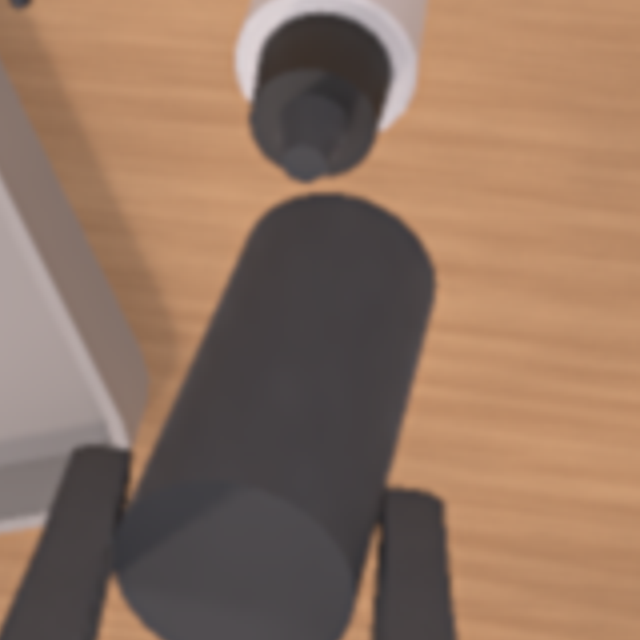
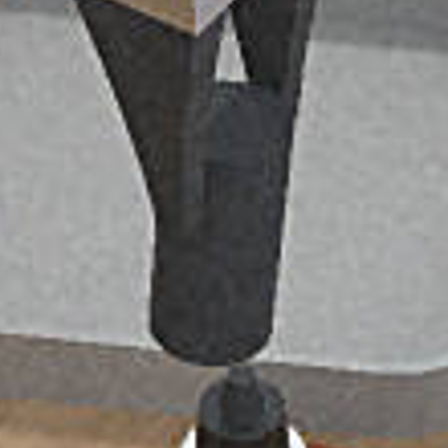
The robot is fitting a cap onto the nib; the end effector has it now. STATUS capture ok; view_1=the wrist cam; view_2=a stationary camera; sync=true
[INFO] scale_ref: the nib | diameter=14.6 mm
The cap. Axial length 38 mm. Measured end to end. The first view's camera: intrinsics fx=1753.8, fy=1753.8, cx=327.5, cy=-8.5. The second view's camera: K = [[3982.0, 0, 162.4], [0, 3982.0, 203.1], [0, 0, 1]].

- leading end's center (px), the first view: (338, 274)
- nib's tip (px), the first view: (303, 165)
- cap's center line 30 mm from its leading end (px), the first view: (259, 499)
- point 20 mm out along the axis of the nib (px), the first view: (274, 295)
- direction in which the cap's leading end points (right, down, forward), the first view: [0.21, -0.43, 0.88]
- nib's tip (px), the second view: (241, 374)
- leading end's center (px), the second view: (209, 325)
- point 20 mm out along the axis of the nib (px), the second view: (239, 278)
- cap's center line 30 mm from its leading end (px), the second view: (225, 167)
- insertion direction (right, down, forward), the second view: [0.03, 0.73, 0.69]
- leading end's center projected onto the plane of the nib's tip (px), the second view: (211, 391)
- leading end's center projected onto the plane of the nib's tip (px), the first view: (354, 187)

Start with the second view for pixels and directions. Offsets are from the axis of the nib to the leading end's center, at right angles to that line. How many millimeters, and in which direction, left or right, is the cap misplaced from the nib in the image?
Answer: 4.4 mm, left

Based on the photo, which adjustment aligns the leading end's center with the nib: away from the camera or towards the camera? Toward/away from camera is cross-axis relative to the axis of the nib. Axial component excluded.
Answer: away

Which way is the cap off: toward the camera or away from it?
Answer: Toward the camera, 3.2 mm.

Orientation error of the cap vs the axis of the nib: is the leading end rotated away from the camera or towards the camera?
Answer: towards

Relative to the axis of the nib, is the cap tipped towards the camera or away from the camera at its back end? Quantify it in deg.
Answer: away, 3°

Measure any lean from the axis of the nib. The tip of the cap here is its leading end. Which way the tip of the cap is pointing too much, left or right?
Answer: It points too much to the left.
